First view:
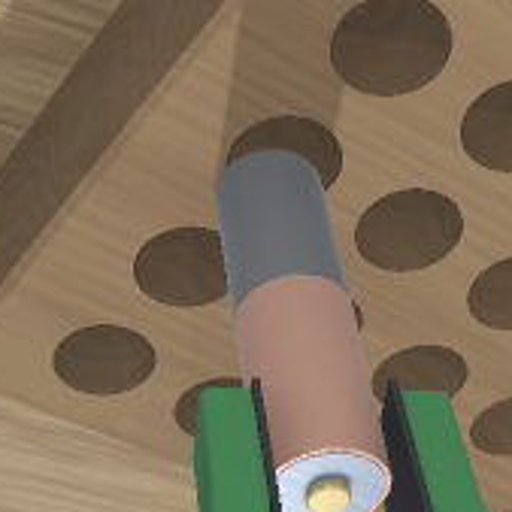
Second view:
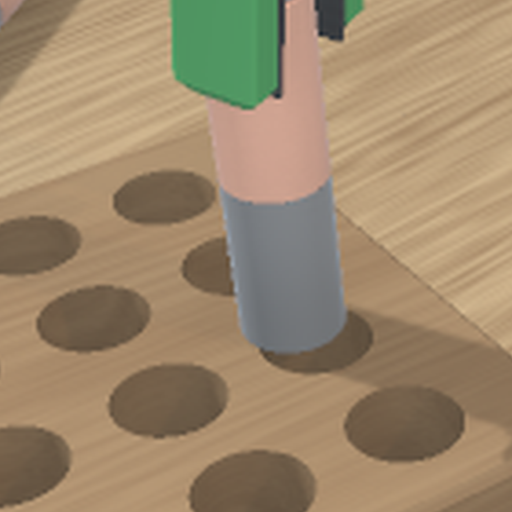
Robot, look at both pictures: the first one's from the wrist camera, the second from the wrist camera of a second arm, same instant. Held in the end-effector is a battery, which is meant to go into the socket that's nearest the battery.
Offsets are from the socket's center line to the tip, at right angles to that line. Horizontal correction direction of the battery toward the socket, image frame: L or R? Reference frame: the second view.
R
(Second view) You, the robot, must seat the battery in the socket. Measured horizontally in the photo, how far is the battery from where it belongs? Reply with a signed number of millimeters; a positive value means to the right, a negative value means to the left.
-2.8 mm
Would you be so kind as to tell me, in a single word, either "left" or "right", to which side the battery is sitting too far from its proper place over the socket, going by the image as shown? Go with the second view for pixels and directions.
left
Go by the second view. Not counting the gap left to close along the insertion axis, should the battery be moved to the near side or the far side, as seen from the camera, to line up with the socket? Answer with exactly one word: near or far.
near
